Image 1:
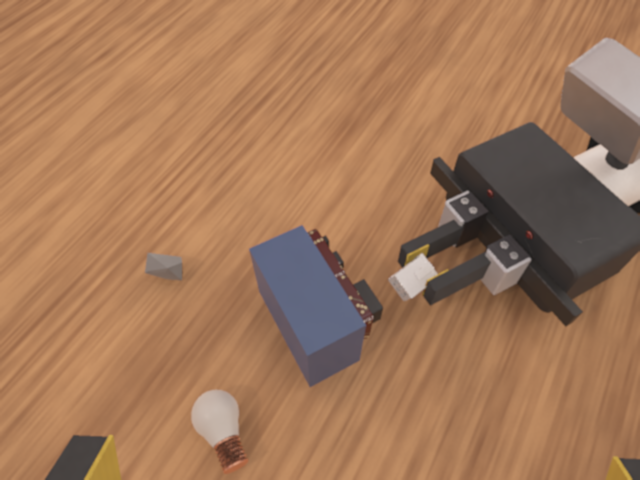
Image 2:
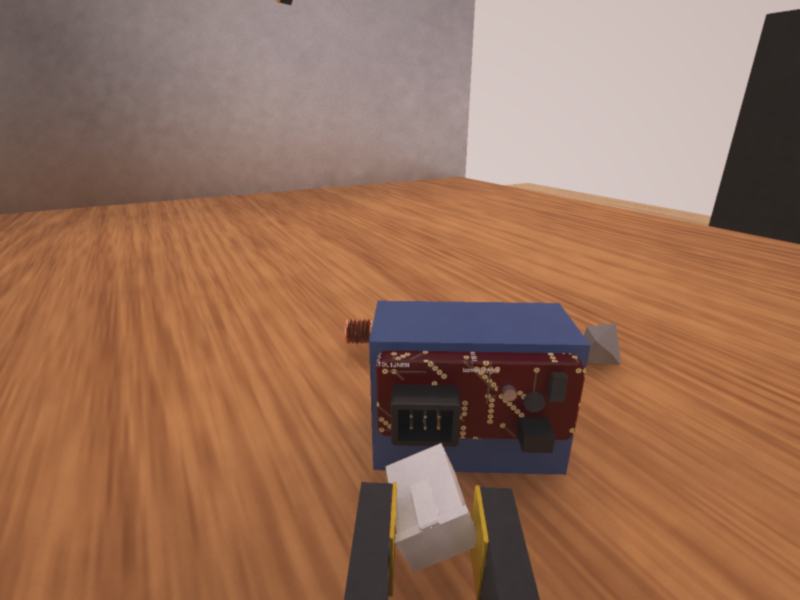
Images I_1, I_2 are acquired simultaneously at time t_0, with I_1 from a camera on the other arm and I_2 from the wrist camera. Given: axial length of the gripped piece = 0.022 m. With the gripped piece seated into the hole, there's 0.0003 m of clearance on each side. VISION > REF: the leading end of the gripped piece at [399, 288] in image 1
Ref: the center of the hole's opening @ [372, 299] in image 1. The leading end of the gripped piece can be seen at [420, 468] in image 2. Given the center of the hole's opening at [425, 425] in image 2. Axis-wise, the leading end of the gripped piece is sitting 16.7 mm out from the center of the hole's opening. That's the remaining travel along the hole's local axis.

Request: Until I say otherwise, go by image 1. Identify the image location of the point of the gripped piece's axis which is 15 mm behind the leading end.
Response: [417, 274]

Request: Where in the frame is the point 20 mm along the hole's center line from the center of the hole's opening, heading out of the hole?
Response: [402, 283]

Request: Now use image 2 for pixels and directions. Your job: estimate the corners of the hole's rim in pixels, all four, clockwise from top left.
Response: [398, 409], [453, 410], [451, 441], [398, 440]

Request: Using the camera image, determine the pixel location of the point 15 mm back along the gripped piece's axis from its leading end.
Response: [432, 515]

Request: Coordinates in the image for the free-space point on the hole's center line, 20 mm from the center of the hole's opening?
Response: [426, 476]

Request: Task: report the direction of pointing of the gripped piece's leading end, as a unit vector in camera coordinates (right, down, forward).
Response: [-0.15, -0.41, 0.90]

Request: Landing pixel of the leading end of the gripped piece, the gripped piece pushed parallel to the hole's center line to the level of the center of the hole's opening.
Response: [419, 426]

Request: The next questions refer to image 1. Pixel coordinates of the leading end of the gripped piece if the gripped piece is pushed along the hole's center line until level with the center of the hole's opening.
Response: [374, 301]

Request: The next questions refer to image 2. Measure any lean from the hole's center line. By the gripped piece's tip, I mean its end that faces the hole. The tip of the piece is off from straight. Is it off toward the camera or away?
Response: toward

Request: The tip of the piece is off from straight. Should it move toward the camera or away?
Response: away

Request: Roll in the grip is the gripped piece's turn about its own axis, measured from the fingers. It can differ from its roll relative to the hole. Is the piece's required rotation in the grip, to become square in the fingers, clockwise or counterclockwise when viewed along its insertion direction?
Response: Clockwise

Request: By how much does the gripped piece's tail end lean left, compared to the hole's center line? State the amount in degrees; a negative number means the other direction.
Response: -11

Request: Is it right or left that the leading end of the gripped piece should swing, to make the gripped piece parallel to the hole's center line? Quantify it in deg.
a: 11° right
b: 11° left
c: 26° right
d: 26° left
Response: a

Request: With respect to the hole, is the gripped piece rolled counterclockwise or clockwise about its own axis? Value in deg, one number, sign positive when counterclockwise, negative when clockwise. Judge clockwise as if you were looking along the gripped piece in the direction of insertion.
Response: 22

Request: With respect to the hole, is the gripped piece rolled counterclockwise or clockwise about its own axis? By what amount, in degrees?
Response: 22° counterclockwise

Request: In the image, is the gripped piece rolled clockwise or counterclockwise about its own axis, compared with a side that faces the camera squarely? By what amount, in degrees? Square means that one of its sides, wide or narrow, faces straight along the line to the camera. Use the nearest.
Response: 9° counterclockwise

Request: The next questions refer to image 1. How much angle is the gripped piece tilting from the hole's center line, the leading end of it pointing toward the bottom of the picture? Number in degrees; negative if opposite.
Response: 10

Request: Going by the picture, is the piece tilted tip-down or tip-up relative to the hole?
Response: tip-down

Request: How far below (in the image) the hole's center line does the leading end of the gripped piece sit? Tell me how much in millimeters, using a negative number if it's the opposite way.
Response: 1.6

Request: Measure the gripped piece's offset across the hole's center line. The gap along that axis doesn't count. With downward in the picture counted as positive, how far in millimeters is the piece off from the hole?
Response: +1.6 mm
